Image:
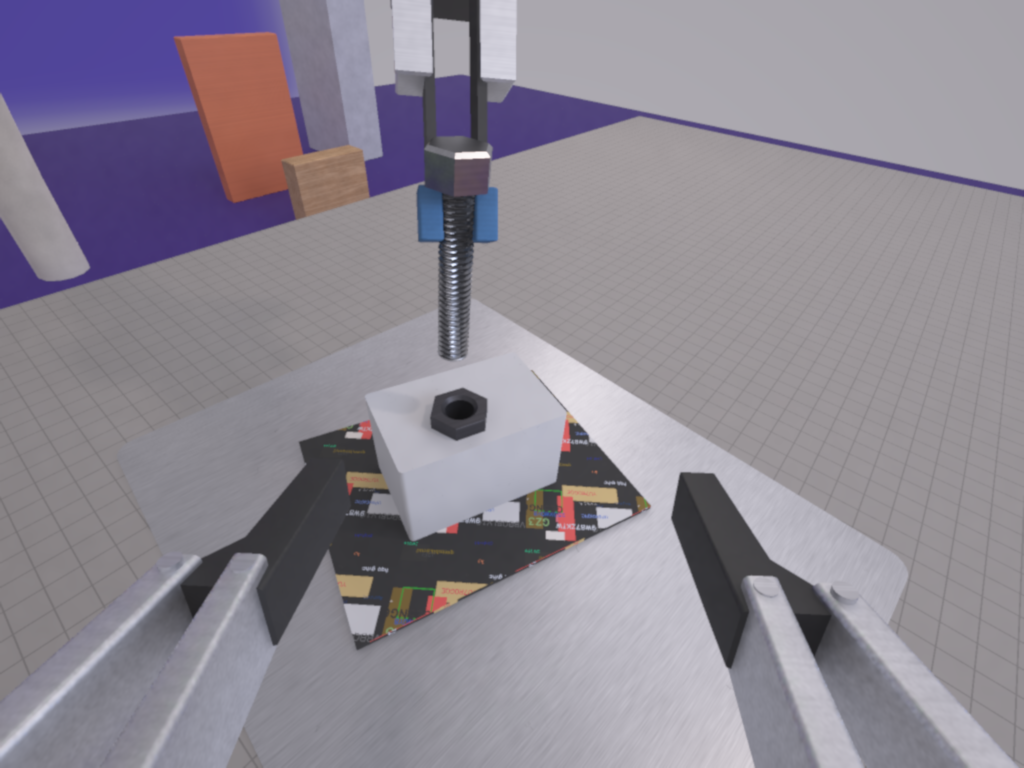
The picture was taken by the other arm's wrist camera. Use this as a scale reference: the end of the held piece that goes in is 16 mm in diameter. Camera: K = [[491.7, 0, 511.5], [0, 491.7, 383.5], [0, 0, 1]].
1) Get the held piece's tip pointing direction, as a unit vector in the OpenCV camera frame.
[-0.10, 0.77, 0.64]
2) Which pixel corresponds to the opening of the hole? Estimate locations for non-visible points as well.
(459, 407)
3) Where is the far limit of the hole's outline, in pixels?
(459, 397)
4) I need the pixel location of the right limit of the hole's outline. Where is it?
(474, 406)
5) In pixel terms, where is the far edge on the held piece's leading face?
(452, 345)
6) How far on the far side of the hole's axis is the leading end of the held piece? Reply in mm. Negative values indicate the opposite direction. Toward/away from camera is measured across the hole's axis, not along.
5.0
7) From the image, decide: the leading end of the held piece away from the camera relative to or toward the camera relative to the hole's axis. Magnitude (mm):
5.0 mm away
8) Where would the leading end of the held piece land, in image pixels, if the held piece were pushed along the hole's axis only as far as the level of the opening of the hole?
(455, 401)
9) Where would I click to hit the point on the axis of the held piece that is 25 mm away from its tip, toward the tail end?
(454, 311)
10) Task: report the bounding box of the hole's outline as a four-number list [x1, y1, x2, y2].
[444, 397, 474, 417]
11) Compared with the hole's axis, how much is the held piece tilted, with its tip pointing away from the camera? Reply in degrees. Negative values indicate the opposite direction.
0
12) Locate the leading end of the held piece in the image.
(452, 353)
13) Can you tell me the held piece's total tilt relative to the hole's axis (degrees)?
4
